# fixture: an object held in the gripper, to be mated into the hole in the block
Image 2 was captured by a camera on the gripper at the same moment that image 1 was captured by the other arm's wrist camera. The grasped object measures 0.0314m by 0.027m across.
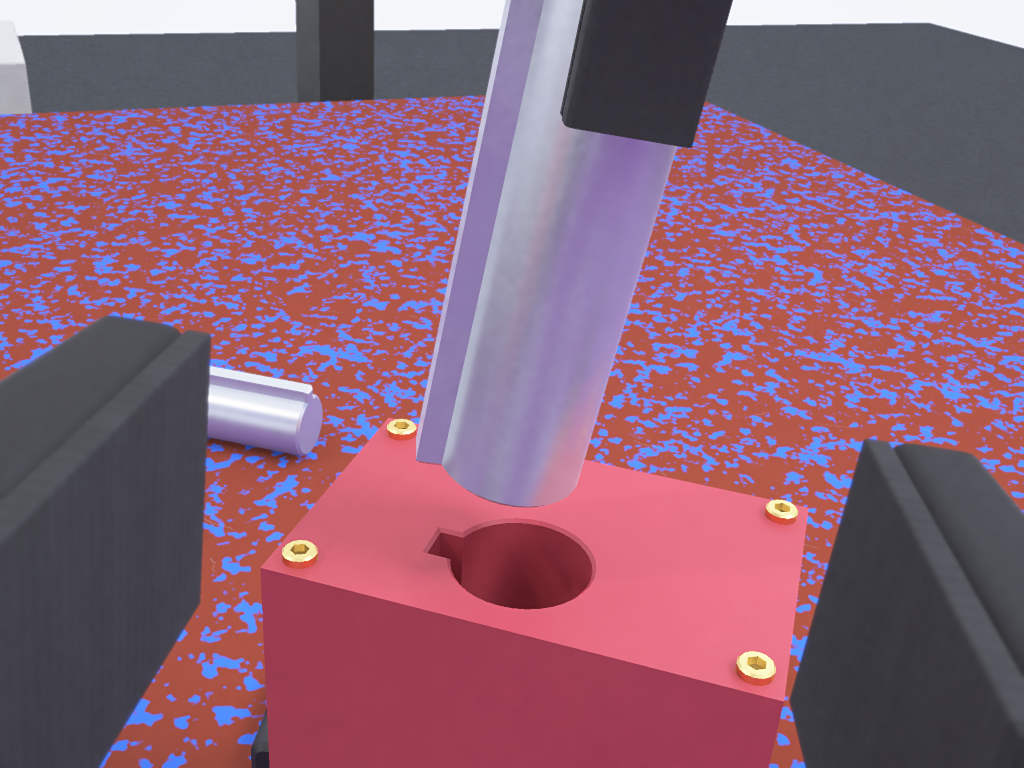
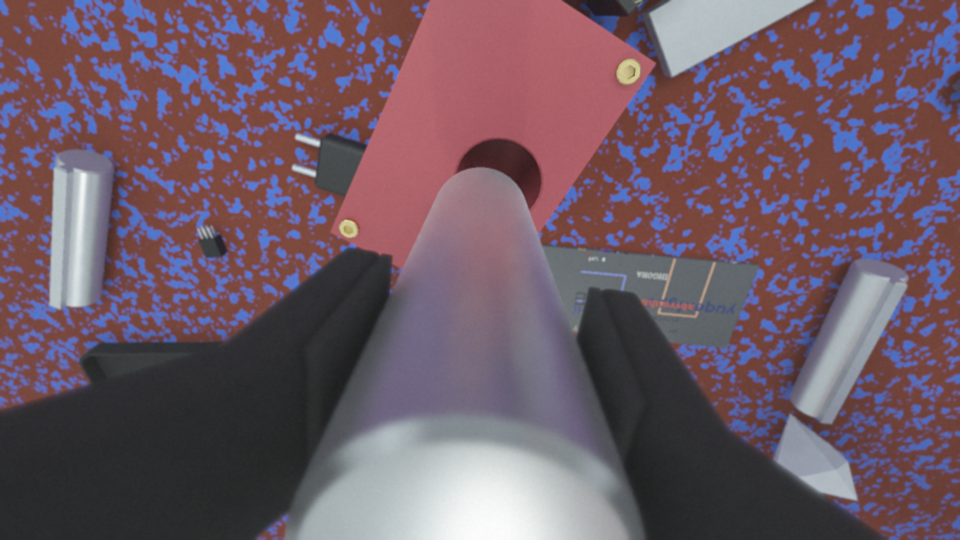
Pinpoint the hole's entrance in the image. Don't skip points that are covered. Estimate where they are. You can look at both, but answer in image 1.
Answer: (521, 561)

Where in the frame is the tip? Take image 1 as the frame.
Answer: (507, 467)

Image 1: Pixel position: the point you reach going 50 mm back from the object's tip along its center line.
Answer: (569, 226)

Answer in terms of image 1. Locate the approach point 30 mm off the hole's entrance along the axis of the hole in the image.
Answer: (533, 427)

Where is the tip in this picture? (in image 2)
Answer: (480, 213)

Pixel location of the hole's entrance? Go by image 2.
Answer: (498, 183)

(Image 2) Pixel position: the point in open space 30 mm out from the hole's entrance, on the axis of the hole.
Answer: (493, 218)

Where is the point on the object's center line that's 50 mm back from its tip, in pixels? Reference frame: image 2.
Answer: (477, 277)

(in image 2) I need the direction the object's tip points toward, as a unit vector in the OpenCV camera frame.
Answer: [0.01, -0.36, 0.93]

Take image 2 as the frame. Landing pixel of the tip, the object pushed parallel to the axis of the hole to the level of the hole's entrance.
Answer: (484, 192)

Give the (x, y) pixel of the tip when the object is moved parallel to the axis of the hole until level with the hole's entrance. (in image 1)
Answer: (501, 549)

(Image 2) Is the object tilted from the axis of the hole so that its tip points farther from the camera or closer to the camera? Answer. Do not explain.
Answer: Farther

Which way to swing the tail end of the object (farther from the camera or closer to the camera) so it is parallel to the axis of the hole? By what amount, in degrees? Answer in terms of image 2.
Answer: Farther, 8°

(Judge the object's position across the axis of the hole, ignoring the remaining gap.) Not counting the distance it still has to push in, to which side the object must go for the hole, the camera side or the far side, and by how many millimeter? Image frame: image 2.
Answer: To the camera side, 3.8 mm.

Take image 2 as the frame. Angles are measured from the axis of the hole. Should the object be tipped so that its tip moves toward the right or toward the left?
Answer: Its tip should move toward the right.

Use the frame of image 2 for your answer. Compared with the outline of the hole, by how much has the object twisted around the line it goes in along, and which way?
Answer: Anticlockwise, 22°.

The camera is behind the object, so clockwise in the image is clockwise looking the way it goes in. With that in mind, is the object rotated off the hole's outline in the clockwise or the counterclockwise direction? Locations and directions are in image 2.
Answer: It's rotated off in the counterclockwise direction.
